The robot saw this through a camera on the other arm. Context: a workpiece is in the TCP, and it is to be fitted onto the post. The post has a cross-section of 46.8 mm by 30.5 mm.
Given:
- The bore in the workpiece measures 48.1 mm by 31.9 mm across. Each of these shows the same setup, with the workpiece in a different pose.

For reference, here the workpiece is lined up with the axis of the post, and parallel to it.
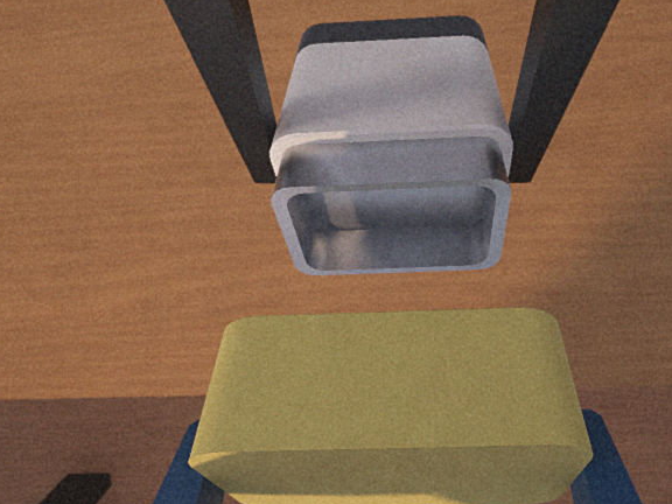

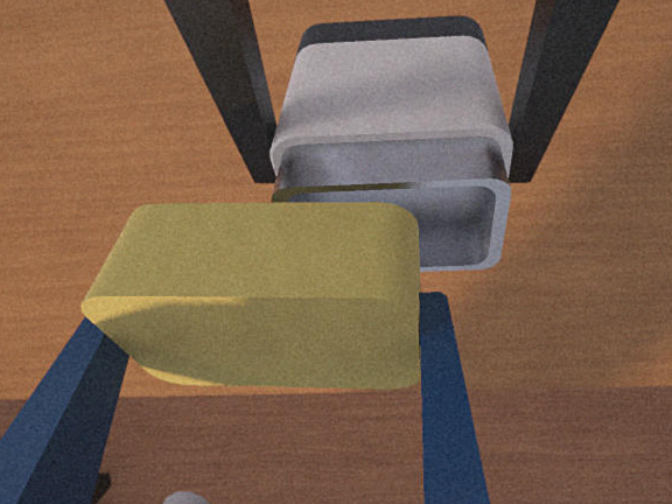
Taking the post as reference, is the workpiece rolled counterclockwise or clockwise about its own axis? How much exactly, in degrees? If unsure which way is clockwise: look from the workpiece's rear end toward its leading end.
clockwise, 0.3°

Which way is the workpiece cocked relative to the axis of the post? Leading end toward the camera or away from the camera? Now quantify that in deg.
toward, 1.3°

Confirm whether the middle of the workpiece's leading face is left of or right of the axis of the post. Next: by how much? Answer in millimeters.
left, 20.6 mm

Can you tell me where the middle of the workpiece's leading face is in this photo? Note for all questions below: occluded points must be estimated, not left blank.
(287, 259)

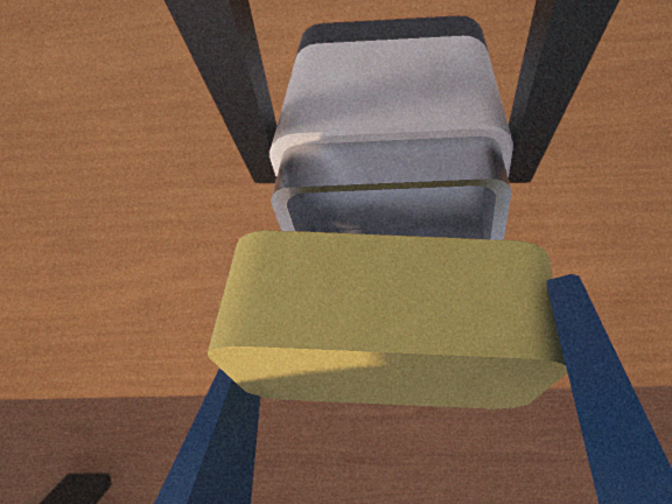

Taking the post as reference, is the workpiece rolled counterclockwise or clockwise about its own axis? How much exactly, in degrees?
clockwise, 4.7°

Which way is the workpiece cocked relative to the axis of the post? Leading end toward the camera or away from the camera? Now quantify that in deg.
toward, 8.4°

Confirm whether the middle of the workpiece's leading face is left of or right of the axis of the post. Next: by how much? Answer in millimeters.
left, 0.4 mm

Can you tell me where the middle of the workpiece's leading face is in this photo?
(391, 280)

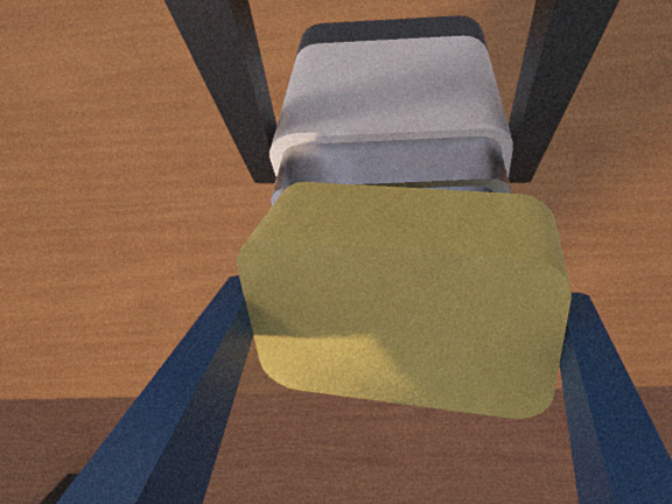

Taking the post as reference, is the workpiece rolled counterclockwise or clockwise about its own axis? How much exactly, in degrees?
0.0°

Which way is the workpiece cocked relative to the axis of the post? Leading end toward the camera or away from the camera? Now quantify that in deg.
away, 16.5°

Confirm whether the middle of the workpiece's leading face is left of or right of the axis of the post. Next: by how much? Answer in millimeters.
right, 3.5 mm

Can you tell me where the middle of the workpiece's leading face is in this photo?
(411, 263)

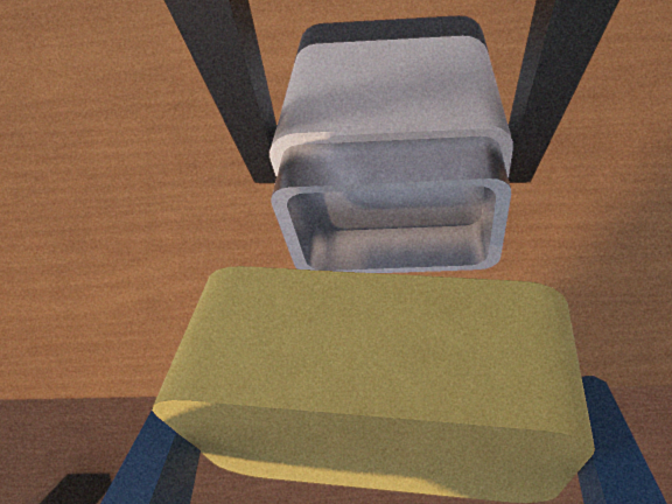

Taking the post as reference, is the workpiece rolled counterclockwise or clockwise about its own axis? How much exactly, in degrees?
clockwise, 0.4°

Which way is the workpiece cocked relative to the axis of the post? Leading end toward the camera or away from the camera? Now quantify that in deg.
toward, 0.4°

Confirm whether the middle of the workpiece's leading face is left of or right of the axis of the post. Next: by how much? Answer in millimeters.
left, 1.2 mm

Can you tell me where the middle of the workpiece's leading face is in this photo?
(386, 332)
